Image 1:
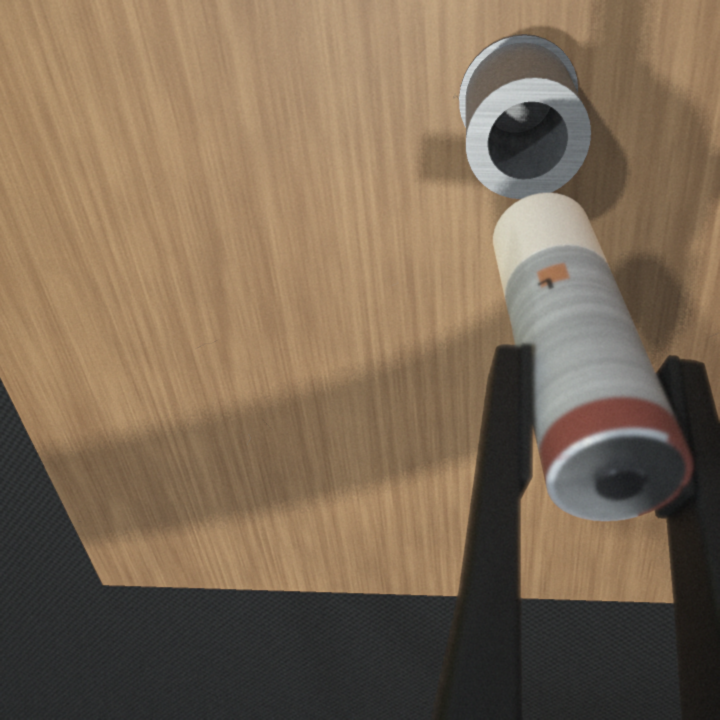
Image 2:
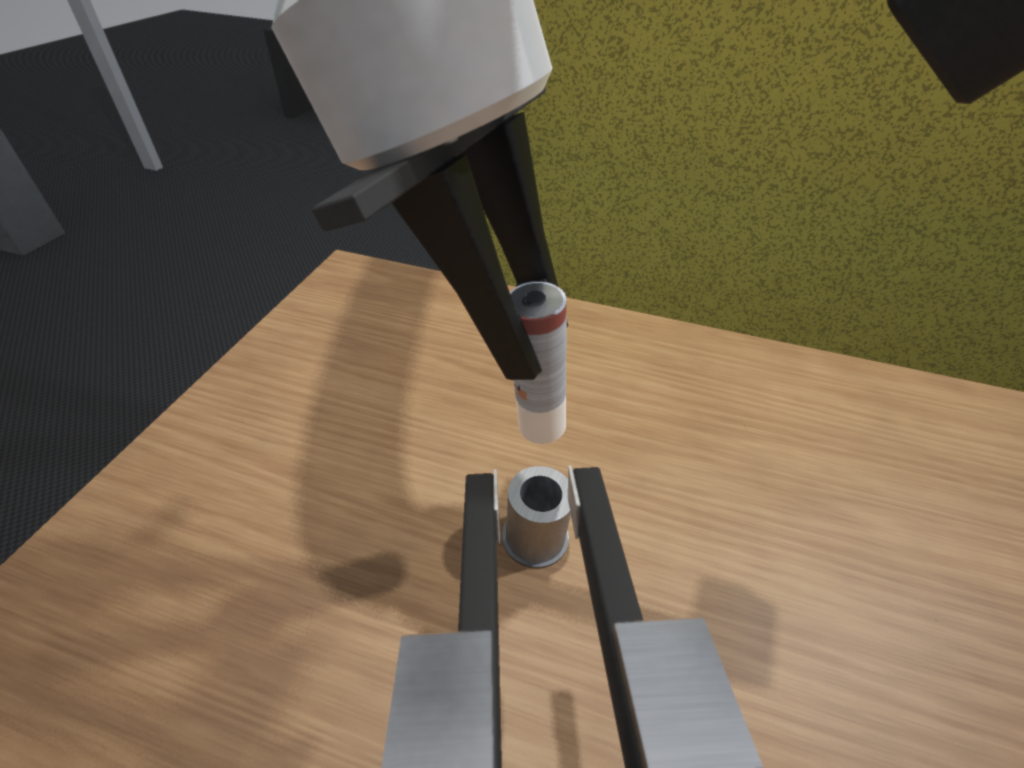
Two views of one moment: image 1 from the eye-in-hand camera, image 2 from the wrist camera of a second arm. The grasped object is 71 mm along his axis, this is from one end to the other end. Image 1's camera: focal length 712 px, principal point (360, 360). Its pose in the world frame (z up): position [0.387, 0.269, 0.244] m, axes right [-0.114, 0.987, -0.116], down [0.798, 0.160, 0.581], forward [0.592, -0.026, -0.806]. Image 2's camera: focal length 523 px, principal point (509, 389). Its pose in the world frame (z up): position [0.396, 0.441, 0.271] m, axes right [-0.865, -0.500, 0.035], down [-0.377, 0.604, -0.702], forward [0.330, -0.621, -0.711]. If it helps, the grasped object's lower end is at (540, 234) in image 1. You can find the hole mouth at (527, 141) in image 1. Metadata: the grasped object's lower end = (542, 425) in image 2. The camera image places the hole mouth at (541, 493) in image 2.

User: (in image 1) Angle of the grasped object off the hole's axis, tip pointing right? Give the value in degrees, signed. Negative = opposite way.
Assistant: -3
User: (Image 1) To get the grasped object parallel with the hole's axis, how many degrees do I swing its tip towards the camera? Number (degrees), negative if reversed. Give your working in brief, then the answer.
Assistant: If it were straight, the grasped object would be seen about 26° from end-on
It's seen about 33° from end-on
Its rear end leans 33 - 26 = 7° away from the camera, so its tip points towards the camera
Answer: -7
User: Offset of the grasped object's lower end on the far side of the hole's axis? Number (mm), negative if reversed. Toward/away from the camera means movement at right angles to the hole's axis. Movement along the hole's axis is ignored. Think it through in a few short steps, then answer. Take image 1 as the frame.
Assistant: Image 1: tip at (540, 234), hole at (527, 141)
Image 2: tip at (542, 425), hole at (541, 493)
Let g be the gap along the axis, d the offset away from image 1's camera, and s the offset to the right in image 1
s ≈ -1.6 mm
In image 1 it looks 20.2 mm out along the axis: 0.33 g + 0.94 d + 0.01 s = 20.2
In image 2 it looks 29.4 mm out along the axis: 0.56 g - 0.07 d - 0.83 s = 29.4
Solving: g = 50.6 mm, d = 3.7 mm
Answer: 3.7
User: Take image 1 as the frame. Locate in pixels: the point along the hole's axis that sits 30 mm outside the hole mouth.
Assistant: (536, 182)
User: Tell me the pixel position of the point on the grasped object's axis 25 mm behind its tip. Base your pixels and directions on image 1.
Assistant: (561, 300)
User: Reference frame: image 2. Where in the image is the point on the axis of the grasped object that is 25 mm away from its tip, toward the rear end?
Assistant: (540, 387)
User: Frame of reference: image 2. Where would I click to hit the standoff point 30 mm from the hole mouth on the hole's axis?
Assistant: (546, 457)
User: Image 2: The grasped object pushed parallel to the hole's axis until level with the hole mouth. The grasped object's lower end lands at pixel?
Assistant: (534, 490)
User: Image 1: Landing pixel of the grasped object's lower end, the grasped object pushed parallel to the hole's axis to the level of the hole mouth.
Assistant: (524, 155)
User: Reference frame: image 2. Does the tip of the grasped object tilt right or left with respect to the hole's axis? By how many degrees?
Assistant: 6 deg right
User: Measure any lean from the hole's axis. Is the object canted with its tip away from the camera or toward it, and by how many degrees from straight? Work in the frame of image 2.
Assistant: Tip away from the camera, 4°
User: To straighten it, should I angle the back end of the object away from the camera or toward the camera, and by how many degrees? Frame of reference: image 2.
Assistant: Away from the camera, 4 degrees
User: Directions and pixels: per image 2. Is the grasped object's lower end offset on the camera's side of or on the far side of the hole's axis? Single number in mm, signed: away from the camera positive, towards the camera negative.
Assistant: 1.3
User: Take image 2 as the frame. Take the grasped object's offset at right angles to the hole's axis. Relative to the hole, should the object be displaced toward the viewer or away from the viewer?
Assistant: Toward the viewer
